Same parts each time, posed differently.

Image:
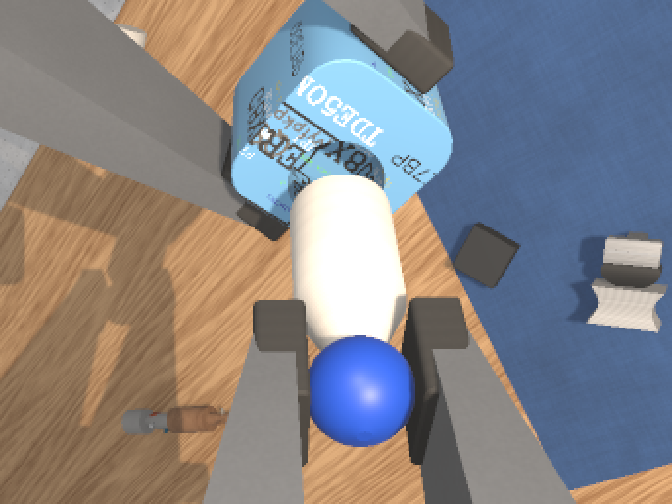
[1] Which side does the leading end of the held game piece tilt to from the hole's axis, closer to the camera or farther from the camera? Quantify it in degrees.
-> 0 degrees

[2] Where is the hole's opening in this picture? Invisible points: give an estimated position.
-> (336, 183)

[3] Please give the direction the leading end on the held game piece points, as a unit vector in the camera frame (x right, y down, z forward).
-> [-0.02, -0.75, 0.66]

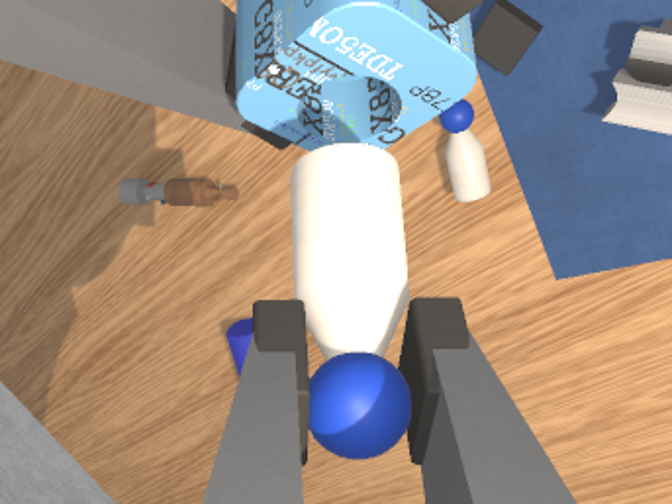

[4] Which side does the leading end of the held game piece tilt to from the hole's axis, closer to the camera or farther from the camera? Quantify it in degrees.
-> 0 degrees

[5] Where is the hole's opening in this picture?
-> (349, 110)

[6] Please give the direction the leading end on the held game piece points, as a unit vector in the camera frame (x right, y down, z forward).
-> [-0.02, -0.94, 0.35]

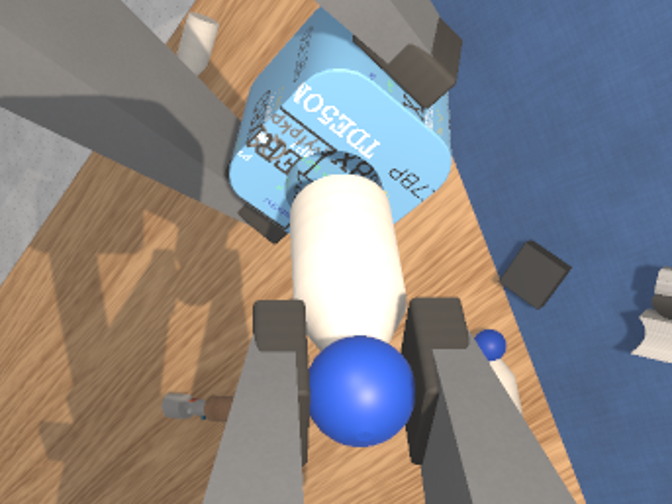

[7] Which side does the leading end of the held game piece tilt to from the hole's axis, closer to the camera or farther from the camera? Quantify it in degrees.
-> farther, 1 degree

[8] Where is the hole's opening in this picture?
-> (333, 192)

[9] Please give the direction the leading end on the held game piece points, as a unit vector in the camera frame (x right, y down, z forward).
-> [-0.02, -0.75, 0.66]
